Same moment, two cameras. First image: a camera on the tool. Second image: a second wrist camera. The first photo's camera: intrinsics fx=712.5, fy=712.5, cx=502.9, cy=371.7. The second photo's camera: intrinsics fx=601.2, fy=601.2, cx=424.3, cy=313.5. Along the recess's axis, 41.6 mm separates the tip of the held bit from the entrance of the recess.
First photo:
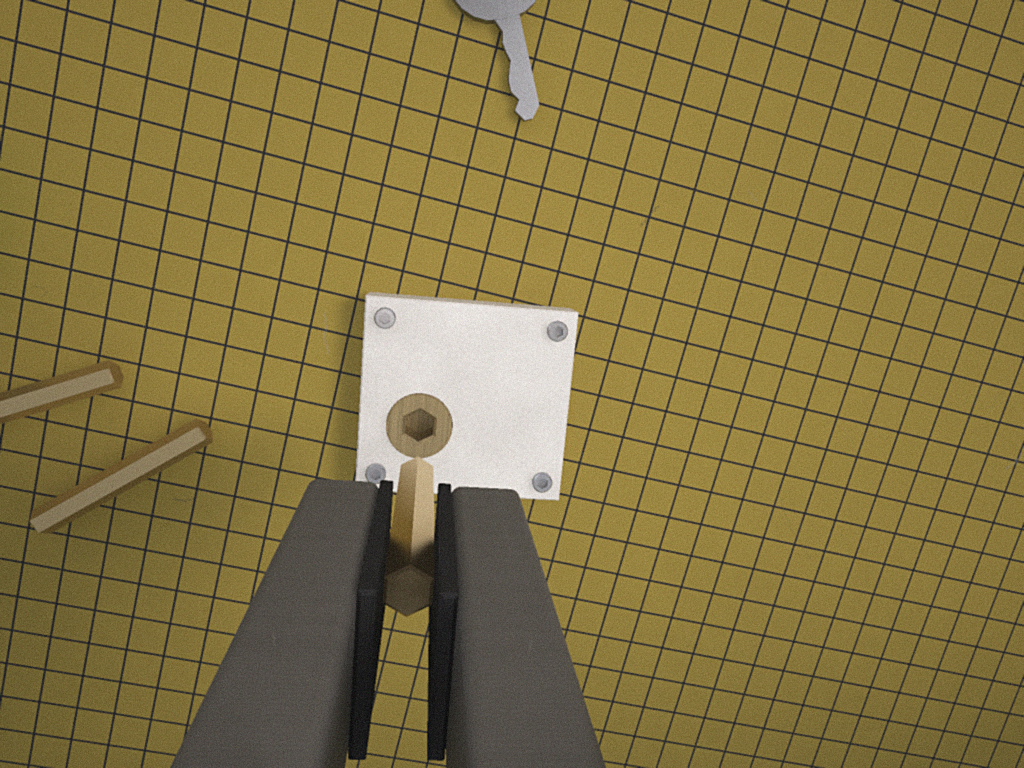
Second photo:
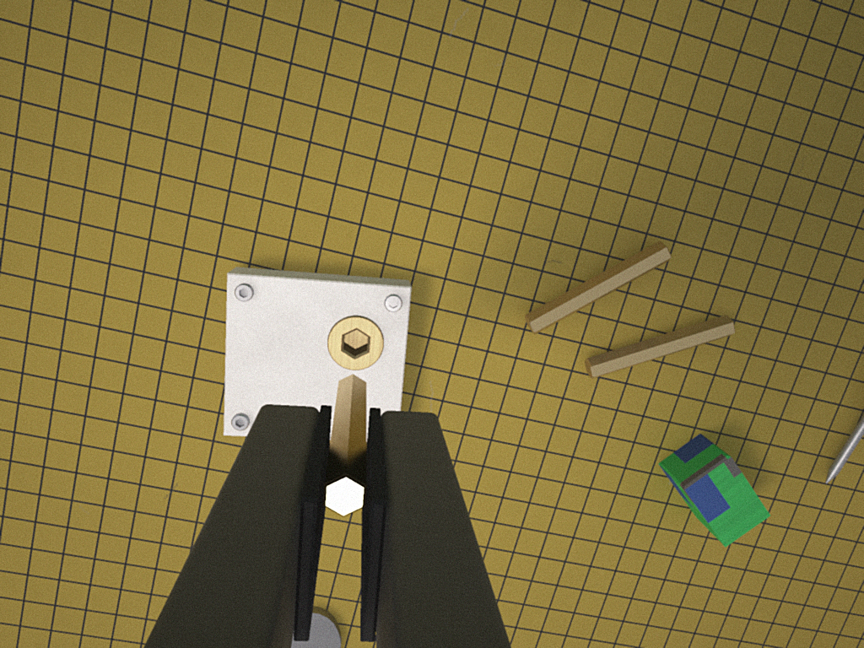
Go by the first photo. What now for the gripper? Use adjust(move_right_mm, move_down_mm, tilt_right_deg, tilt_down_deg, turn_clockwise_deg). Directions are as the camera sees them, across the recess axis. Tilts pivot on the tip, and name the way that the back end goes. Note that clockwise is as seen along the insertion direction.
adjust(-0.2, 0.3, 0, 0, 0)
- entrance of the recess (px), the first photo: (419, 426)
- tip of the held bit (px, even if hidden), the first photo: (416, 473)
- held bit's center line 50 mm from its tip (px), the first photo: (409, 580)
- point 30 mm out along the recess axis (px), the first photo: (417, 459)
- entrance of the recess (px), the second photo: (355, 343)
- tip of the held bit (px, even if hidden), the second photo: (352, 388)
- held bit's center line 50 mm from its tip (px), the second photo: (345, 485)
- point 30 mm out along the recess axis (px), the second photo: (353, 373)
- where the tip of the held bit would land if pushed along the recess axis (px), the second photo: (355, 344)
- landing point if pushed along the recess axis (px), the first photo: (420, 425)
